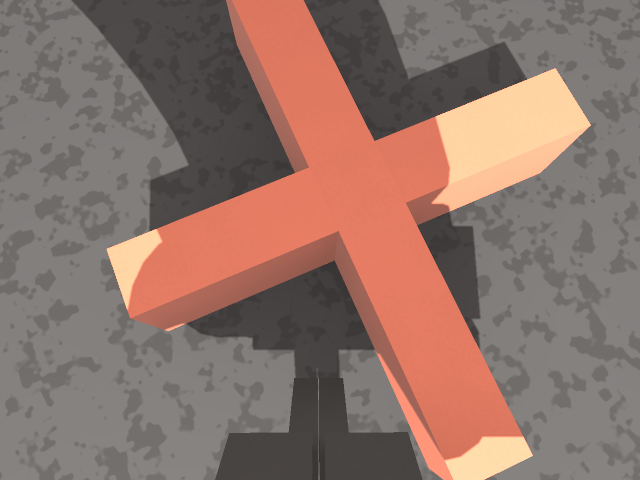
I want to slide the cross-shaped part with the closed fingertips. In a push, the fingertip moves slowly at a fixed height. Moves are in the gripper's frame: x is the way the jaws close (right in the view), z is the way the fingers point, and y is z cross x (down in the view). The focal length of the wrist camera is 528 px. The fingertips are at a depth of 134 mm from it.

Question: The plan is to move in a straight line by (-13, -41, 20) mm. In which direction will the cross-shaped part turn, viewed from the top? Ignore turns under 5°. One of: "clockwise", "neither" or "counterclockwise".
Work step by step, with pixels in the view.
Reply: The push goes from (318, 396) to (271, 222).
In the view, it goes mostly up.
The center of mass is at (352, 205).
The push's line passes left of the center of mass.
Pushing up, left of the center of mass, turns it clockwise.
Answer: clockwise

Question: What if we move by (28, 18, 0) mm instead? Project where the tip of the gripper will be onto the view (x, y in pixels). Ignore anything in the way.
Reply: (427, 461)

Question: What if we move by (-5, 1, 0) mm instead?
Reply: (298, 398)
